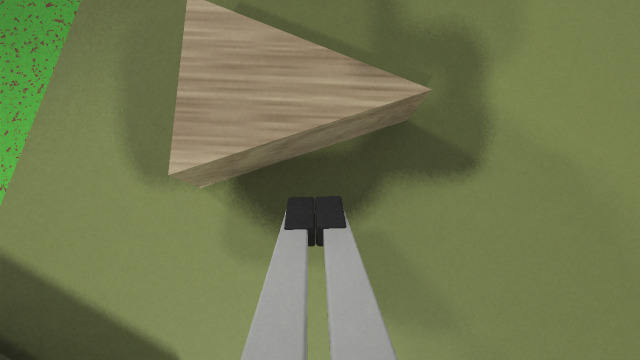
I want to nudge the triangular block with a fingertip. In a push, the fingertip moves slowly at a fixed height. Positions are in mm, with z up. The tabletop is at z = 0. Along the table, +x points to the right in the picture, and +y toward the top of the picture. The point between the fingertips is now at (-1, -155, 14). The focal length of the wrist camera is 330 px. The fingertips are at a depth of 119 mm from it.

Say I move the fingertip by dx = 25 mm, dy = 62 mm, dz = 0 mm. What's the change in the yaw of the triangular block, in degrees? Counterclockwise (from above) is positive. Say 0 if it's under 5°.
34

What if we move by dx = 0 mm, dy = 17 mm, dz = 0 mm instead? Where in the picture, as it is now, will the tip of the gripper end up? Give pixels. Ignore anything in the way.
(314, 159)

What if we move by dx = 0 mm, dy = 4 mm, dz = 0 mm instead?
(314, 193)

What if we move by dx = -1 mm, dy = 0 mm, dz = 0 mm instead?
(311, 205)
